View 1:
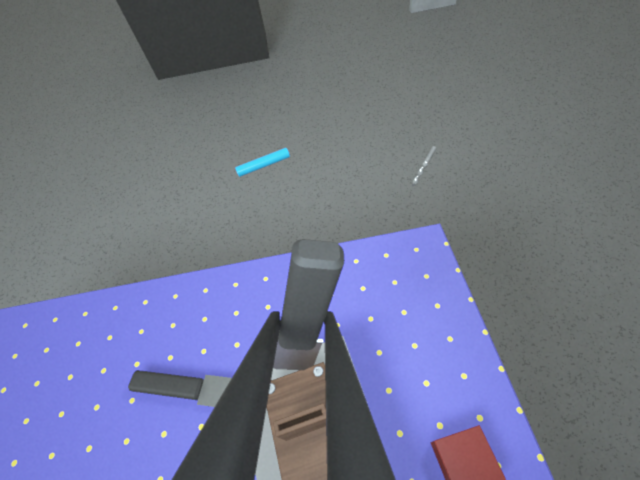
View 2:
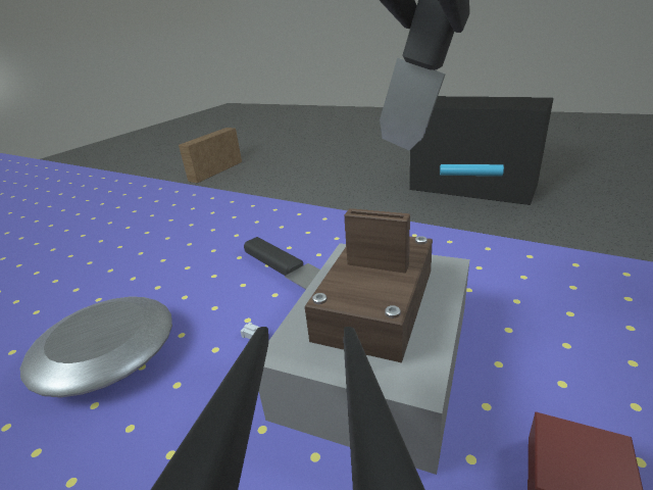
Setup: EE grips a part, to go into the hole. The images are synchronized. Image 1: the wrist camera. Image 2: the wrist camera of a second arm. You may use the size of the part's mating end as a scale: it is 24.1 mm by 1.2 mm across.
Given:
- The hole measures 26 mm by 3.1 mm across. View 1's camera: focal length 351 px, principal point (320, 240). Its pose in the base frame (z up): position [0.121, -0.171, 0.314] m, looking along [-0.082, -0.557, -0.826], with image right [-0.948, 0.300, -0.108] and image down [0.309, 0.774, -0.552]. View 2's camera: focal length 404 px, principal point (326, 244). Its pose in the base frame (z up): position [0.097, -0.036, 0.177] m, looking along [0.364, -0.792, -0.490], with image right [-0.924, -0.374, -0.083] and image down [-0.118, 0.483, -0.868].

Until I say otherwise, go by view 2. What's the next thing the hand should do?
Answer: Swing the part's tail end 17° left, pivoting on its tip. Turn it 17° counterclockwise, as seen from its tail end. Shift the part 9.6 mm left and 18.9 mm closer to the camera. Then slide it straight in.

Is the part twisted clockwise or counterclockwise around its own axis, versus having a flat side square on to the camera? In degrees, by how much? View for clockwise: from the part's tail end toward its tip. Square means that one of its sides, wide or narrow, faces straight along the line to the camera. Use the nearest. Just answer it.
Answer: 25° clockwise
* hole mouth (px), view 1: (300, 419)
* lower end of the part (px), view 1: (289, 369)
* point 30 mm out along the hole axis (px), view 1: (291, 412)
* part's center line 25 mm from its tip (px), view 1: (294, 349)
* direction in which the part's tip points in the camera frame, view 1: [-0.16, 0.65, 0.74]
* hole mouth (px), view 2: (376, 214)
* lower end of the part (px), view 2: (395, 144)
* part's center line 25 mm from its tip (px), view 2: (412, 92)
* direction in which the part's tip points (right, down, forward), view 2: [-0.21, 0.82, 0.54]
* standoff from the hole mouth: 28.2 mm
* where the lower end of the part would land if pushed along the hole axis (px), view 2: (395, 198)
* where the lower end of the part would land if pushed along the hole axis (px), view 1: (297, 380)
